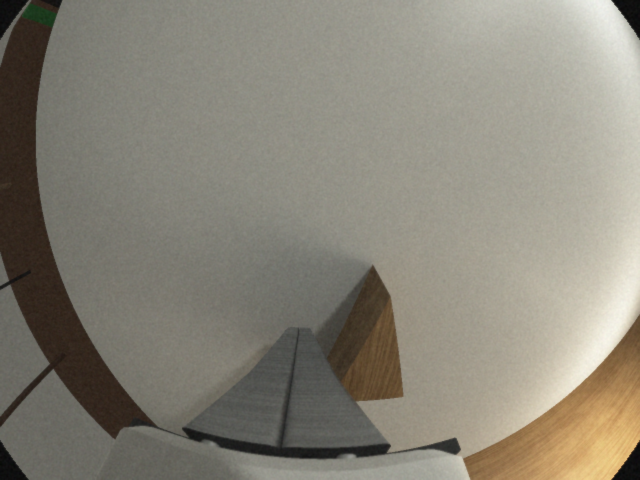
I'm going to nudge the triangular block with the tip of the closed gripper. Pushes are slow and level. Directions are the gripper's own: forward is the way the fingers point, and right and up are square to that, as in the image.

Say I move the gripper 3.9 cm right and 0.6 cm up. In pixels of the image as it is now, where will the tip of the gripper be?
[372, 321]

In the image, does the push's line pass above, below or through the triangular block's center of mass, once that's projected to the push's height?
Above it

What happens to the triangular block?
It slides, and turns clockwise by about 40° (seen from above).

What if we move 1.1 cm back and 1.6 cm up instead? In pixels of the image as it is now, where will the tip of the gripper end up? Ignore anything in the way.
[296, 319]
